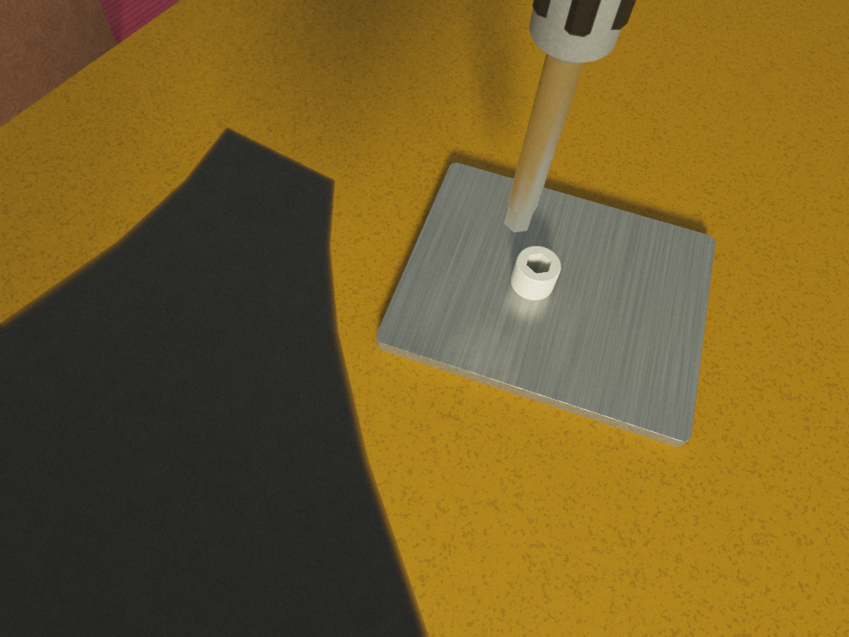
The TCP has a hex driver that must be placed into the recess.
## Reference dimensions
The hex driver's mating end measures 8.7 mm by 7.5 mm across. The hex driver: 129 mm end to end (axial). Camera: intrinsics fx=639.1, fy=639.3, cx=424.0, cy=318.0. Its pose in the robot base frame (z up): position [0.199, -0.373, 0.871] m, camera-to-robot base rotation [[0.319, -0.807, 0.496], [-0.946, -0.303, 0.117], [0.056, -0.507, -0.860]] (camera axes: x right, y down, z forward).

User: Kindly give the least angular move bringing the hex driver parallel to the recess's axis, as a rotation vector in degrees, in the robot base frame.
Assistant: [0, 3, 0]
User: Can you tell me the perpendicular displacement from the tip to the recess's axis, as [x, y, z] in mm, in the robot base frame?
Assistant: [3.4, -10.7, 0.0]
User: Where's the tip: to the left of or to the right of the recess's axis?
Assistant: left
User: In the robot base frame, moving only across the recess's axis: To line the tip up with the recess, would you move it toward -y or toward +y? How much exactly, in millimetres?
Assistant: 10.7 mm -y
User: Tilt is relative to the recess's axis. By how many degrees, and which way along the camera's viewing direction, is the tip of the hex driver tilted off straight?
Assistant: 3° away from the camera
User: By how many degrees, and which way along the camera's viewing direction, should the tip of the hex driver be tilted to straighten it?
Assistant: 3° toward the camera
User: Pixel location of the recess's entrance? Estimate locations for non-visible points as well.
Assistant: (539, 263)
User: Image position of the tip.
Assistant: (517, 222)
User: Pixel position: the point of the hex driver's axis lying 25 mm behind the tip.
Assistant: (532, 169)
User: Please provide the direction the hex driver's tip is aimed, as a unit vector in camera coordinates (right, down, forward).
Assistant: [-0.04, 0.46, 0.89]
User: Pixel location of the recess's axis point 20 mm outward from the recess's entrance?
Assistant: (552, 226)
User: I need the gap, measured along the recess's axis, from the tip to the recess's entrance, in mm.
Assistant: 20.7
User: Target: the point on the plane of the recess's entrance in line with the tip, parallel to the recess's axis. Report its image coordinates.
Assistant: (506, 261)
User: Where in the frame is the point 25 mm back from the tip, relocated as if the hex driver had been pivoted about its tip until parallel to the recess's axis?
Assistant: (533, 165)
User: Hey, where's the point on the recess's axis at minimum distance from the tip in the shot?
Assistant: (553, 224)
